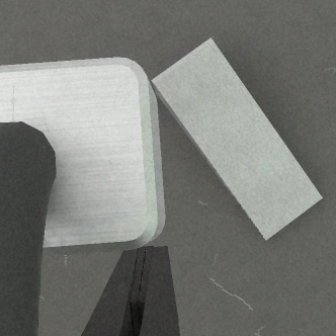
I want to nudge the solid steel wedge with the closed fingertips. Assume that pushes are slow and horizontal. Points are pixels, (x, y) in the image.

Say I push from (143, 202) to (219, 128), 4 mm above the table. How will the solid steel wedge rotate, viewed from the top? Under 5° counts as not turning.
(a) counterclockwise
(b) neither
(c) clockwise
b
